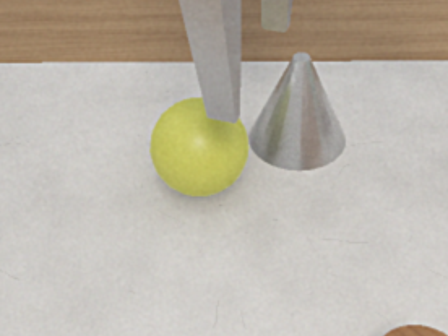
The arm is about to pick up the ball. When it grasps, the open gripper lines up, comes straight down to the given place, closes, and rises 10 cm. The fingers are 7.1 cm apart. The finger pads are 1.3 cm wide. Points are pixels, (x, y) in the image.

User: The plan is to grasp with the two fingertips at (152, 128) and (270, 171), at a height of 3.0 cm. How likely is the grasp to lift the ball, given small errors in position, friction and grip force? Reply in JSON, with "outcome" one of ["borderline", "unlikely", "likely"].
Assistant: {"outcome": "likely"}
